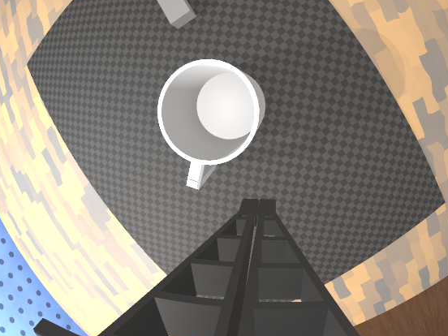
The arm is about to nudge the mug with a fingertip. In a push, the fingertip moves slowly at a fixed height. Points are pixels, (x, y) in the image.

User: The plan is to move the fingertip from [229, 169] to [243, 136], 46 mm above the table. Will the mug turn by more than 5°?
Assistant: Yes
